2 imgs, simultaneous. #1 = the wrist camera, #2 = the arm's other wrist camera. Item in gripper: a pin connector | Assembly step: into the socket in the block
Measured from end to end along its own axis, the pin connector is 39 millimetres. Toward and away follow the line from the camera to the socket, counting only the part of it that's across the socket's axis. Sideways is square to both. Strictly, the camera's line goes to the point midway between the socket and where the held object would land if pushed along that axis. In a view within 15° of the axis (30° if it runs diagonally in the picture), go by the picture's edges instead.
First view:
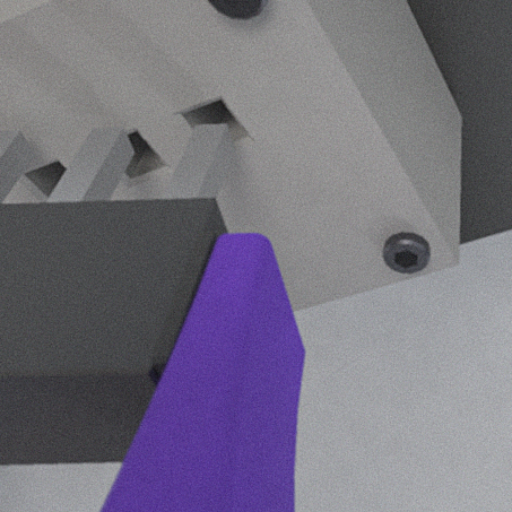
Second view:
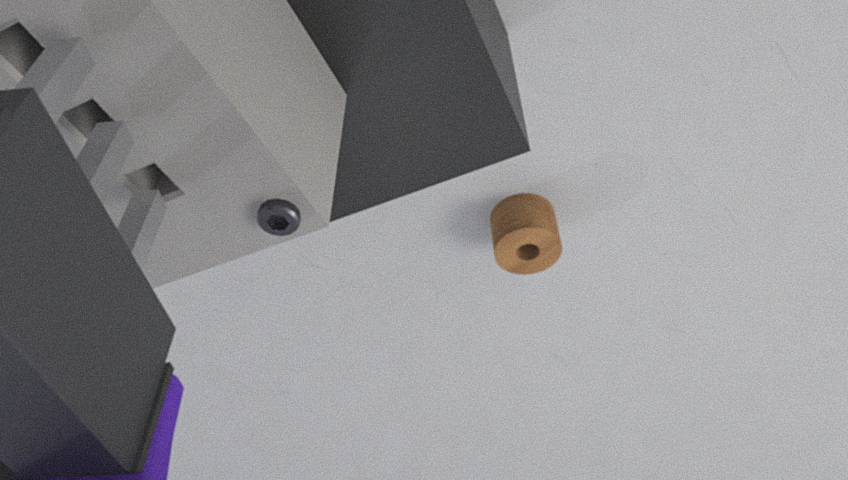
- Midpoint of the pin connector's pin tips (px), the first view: (113, 140)
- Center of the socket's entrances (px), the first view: (131, 159)
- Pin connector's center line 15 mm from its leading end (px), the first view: (64, 226)
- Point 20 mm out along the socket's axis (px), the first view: (70, 274)
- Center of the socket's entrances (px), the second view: (90, 124)
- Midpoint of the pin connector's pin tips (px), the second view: (116, 132)
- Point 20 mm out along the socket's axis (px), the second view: (29, 226)
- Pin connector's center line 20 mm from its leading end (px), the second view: (58, 238)
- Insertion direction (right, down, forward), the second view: [-0.01, -0.71, 0.70]
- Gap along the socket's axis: 2.2 mm
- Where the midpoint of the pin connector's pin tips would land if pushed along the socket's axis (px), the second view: (121, 123)
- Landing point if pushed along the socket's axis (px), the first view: (120, 129)
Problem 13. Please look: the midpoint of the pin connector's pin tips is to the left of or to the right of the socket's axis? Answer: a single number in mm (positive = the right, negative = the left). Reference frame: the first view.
-2.6
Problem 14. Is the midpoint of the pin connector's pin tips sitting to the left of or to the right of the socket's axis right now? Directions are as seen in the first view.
Left
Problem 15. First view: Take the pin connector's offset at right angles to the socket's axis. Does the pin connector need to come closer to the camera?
No.
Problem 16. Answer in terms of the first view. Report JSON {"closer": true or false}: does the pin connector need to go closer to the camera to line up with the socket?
{"closer": false}
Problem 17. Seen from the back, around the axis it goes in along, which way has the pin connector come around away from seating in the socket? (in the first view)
Clockwise
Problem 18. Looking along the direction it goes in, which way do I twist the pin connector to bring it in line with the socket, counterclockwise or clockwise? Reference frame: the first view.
Twist it 19.4° counterclockwise.
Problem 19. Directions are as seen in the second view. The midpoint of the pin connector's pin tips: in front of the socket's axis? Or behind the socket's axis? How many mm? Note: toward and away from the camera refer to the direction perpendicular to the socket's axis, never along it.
2.9 mm in front
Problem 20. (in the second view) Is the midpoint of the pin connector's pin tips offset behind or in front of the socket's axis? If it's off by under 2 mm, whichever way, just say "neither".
In front
